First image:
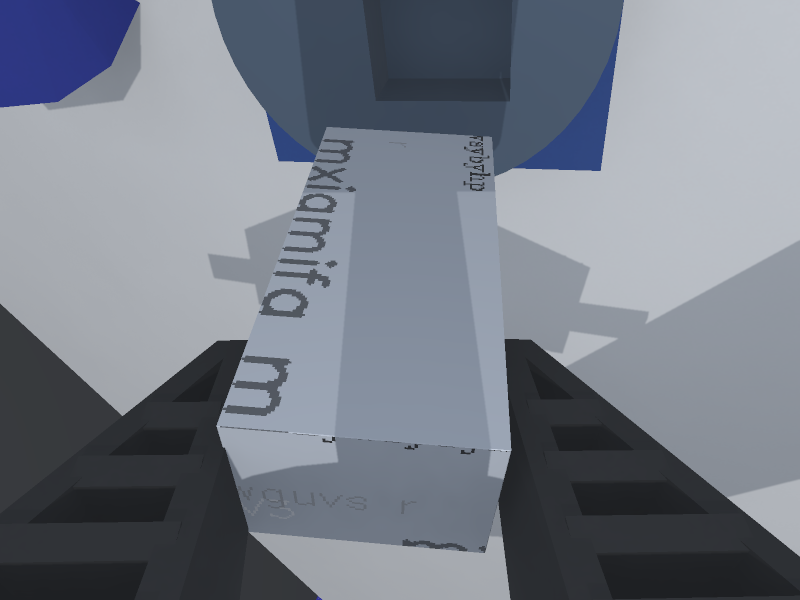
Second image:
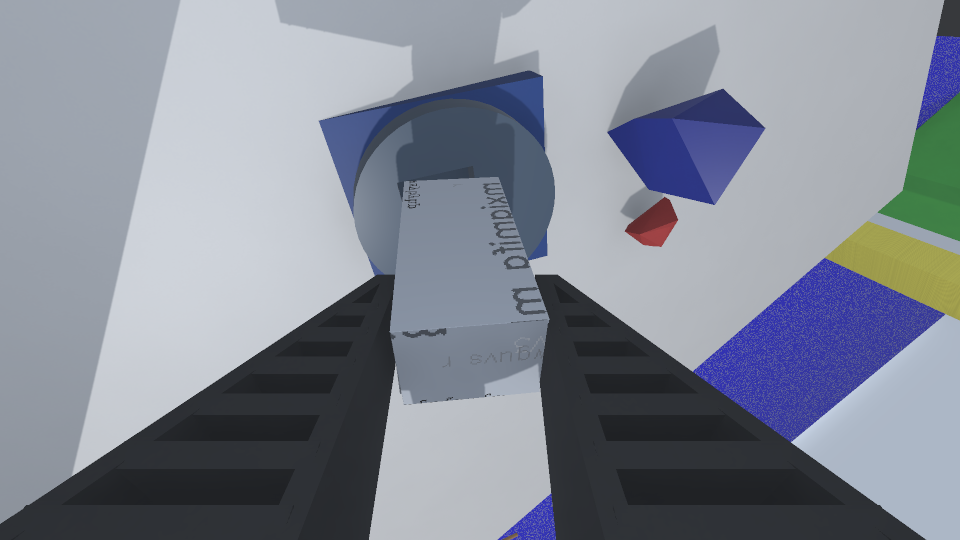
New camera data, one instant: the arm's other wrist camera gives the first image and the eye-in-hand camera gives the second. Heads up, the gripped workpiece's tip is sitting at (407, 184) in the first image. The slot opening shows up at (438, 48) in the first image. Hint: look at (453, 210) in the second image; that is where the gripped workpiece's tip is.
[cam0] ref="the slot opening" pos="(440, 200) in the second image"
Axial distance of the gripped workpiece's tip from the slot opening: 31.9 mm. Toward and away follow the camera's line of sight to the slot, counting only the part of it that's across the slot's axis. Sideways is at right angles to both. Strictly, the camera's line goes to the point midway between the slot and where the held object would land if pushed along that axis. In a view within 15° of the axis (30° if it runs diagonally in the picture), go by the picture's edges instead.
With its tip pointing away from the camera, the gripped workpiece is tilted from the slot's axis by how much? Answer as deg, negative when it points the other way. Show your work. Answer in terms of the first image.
If it were straight, the gripped workpiece would be seen about 35° from end-on
It's seen about 32° from end-on
Its rear end leans 35 - 32 = 3° toward the camera, so its tip points away from the camera
Answer: 3
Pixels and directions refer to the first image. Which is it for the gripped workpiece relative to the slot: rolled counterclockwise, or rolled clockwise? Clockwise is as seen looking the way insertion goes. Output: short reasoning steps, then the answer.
Across its tip, its midline runs from (330, 180) to (484, 189)
Matched to the slot, that would run from (331, 188) to (485, 181)
So it's rolled about 7° clockwise
Answer: clockwise
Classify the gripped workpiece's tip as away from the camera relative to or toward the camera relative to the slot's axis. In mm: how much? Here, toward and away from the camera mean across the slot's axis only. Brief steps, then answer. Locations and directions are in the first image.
The first image: tip at (407, 184), slot at (438, 48)
The second image: tip at (453, 210), slot at (440, 200)
Let g be the gap along the axis, d the offset away from the first image's camera, and s the offset to the right in the first image
s ≈ 5.0 mm
In the first image it looks 22.1 mm out along the axis: 0.39 g + 0.92 d - 0.04 s = 22.1
In the second image it looks 4.0 mm out along the axis: 0.45 g - 0.72 d - 0.53 s = 4.0
Solving: g = 31.9 mm, d = 10.7 mm
Answer: away, 10.7 mm
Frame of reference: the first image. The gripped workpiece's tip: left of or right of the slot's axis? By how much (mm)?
right, 5.0 mm
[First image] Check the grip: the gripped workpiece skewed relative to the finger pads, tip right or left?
right
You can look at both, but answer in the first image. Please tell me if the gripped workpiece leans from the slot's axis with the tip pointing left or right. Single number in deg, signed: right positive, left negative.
-7
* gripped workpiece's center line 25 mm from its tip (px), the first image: (394, 276)
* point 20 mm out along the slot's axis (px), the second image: (450, 225)
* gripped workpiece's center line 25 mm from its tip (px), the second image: (458, 256)
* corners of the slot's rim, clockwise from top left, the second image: (396, 182), (472, 165), (480, 216), (410, 233)
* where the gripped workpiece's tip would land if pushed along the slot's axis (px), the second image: (435, 171)
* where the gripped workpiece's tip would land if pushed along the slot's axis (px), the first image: (439, 105)
